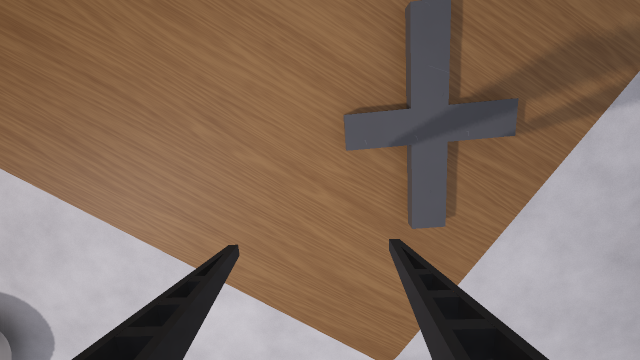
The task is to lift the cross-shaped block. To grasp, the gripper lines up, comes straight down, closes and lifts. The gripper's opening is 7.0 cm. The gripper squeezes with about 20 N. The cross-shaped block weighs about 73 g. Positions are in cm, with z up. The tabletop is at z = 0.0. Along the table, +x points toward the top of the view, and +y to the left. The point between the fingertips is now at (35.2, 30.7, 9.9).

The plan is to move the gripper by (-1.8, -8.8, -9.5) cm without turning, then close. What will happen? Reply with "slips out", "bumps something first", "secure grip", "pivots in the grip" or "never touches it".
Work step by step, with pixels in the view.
Open fingertips: (383, 212) and (470, 209)
Their height above the table: 0.4 cm
Way in: clear.
The fingers overlap it by 0.8 cm from their tips.
Width at the pads: 2.6 cm
Once gripped, the pads press on it head-on.
Weight: about 73 g
Center of mass: (426, 124), 7.0 cm horizontally from the middle of where it's gripped
The pads can hold that.
Answer: secure grip

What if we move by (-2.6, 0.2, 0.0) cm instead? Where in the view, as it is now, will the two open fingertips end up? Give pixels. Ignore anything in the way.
(238, 297) and (380, 293)

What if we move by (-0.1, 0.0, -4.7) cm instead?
(262, 215) and (372, 210)

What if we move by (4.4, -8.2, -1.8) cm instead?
(411, 152) and (560, 144)

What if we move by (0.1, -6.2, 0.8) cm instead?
(375, 259) and (543, 253)
